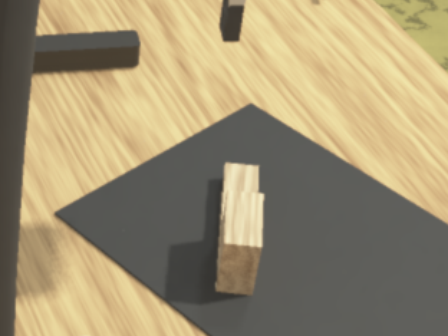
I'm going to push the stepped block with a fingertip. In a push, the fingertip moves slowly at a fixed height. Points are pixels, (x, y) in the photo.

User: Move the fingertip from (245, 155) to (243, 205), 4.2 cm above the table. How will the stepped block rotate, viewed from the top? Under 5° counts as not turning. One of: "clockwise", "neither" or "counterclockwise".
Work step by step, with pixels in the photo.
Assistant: In the photo, it goes mostly down.
The center of mass is at (239, 229). Projected to the push's height, it's at (243, 206).
The push's line passes through the center of mass.
Pushing down, through the center of mass, slides it with almost no turn.
Answer: neither
